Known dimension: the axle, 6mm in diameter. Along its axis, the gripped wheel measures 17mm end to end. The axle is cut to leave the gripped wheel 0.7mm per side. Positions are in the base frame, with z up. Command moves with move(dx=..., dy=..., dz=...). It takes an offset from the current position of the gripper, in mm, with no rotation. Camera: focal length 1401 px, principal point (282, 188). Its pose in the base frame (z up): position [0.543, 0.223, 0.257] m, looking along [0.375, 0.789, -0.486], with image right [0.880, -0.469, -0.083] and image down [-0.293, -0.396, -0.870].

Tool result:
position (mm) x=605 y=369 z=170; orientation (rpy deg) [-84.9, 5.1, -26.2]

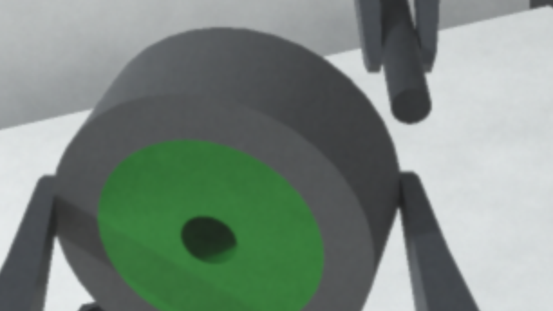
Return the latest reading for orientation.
[-84.9, 5.1, -26.2]
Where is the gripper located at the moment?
x=605 y=369 z=170
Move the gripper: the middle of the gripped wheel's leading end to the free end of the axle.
move(dx=28, dy=4, dz=-2)
